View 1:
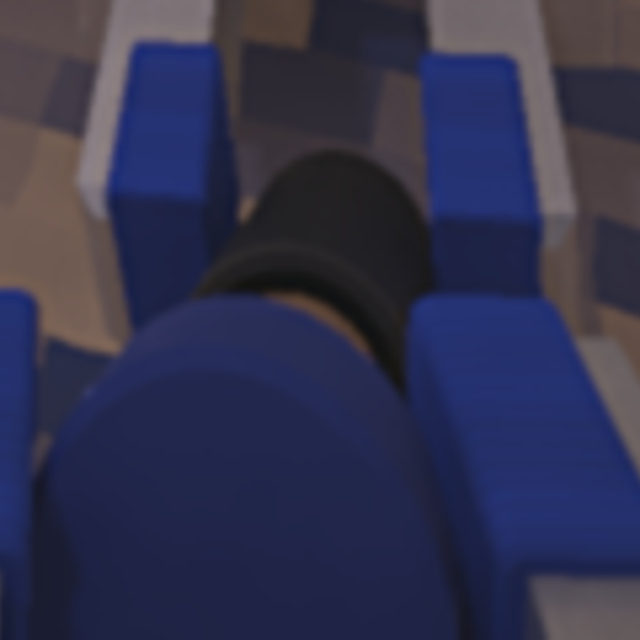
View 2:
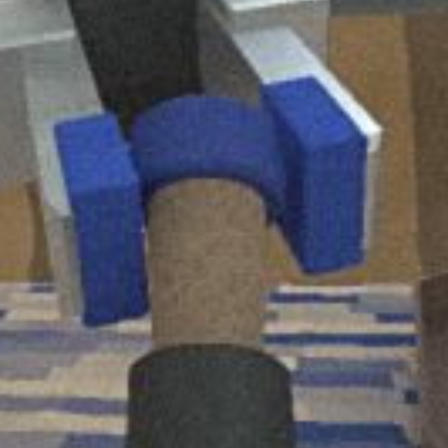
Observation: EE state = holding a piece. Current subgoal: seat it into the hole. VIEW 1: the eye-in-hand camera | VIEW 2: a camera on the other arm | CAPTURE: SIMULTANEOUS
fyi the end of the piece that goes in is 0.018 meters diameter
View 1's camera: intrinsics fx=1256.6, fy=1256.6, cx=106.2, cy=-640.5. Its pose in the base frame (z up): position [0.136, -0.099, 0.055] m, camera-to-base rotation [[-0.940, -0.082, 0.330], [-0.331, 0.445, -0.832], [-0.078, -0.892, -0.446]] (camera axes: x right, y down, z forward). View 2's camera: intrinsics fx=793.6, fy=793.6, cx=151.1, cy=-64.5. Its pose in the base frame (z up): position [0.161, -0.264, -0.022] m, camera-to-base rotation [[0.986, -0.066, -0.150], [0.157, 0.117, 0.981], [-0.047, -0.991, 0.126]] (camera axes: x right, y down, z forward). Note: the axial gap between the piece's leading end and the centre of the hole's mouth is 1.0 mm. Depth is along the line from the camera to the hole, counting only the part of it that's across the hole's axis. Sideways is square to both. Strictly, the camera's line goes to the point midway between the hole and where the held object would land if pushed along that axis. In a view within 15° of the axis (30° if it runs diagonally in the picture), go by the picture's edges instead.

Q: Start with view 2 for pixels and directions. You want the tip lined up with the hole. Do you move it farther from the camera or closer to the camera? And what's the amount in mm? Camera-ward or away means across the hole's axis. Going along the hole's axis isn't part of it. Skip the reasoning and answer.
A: 0 mm
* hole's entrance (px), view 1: (295, 404)
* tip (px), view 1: (293, 407)
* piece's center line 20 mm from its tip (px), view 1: (260, 511)
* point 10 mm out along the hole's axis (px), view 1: (280, 450)
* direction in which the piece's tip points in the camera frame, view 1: [0.24, 0.40, 0.89]
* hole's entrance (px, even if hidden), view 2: (209, 372)
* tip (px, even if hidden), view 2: (208, 364)
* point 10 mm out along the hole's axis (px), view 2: (207, 297)
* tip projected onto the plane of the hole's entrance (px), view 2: (209, 372)
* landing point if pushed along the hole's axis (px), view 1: (295, 403)
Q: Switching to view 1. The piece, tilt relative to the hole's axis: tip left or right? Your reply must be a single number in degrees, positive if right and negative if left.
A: 0
